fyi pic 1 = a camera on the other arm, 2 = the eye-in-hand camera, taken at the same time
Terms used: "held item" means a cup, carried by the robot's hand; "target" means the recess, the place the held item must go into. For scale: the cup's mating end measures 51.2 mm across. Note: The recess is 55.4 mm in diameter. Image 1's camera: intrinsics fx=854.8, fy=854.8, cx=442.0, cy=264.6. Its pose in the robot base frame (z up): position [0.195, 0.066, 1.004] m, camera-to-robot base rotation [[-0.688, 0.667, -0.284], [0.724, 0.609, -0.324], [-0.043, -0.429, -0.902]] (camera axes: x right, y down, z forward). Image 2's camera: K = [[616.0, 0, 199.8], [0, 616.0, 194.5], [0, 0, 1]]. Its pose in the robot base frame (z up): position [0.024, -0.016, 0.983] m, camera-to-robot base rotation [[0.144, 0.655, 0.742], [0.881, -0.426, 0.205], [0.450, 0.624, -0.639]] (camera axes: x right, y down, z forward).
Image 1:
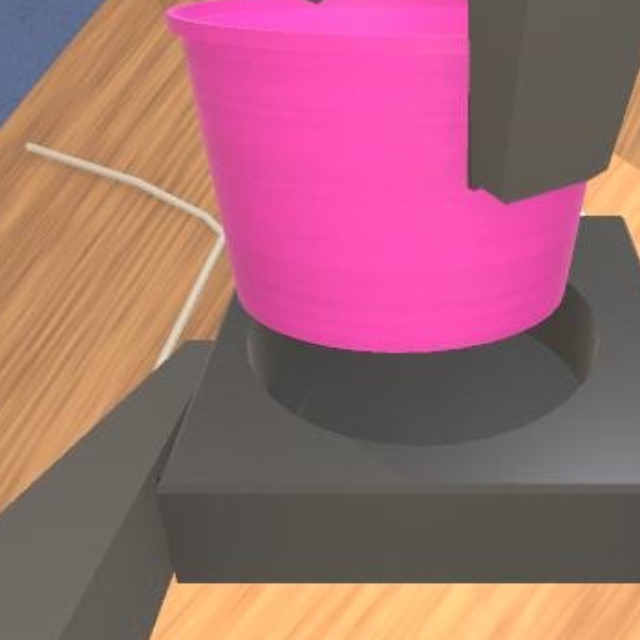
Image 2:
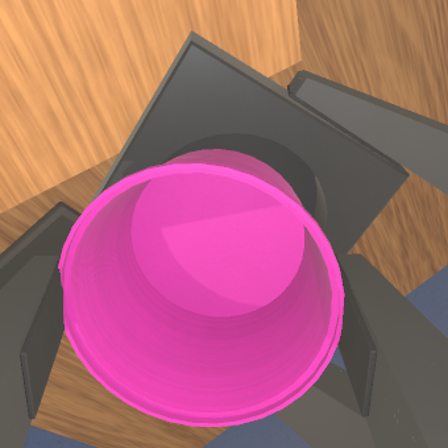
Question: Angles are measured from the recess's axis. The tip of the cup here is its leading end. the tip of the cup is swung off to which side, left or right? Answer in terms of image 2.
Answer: right
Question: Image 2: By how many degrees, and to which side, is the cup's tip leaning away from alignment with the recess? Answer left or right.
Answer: 7 degrees, right
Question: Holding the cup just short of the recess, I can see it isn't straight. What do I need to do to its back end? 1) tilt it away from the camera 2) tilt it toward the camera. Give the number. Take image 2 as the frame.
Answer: 1
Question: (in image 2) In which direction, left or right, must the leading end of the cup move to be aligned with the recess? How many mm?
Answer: right, 4.9 mm
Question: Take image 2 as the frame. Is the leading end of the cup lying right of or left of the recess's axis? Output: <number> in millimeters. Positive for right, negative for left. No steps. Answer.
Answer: -4.9
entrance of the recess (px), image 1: (423, 324)
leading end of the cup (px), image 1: (402, 278)
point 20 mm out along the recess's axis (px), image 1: (422, 213)
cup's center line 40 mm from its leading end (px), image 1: (401, 17)
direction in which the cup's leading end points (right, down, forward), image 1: [-0.02, 0.93, 0.36]
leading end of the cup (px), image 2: (216, 237)
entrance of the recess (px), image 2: (232, 223)
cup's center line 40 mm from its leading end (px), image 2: (196, 301)
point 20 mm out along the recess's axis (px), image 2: (236, 257)
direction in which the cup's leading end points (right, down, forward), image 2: [0.13, -0.29, 0.95]
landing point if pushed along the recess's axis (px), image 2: (216, 227)
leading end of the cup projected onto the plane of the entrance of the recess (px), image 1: (403, 311)
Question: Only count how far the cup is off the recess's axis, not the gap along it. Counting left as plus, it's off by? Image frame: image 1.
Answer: 3.3 mm
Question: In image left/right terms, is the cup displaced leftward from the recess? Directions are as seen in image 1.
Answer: Yes
